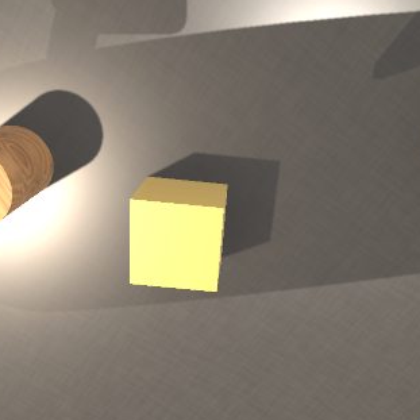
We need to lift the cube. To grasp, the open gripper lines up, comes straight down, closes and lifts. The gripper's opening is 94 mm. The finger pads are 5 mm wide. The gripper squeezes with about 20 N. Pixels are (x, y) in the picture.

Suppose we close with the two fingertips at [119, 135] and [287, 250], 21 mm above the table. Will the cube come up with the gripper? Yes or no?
No
